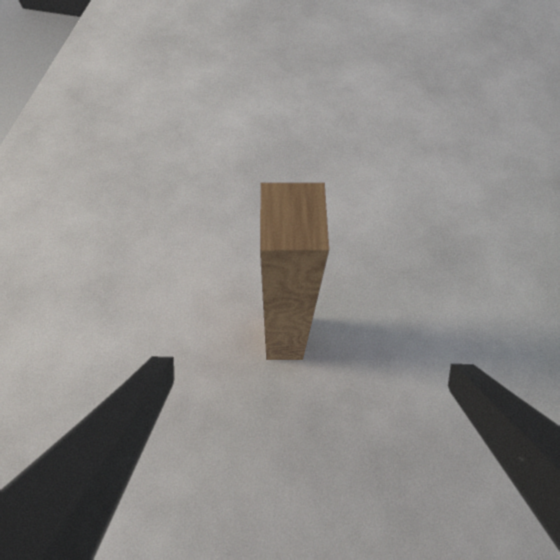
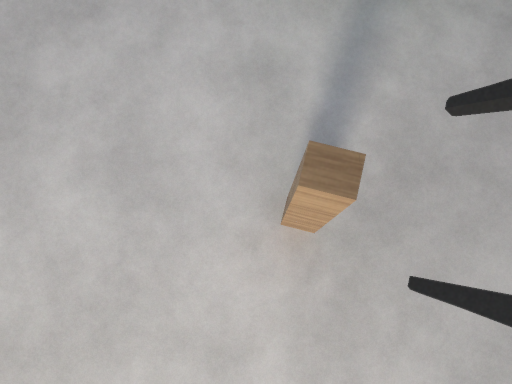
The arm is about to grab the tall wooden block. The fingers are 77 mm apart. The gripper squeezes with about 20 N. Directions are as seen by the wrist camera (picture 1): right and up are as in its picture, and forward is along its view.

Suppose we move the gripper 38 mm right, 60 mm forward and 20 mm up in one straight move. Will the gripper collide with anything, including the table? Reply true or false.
true
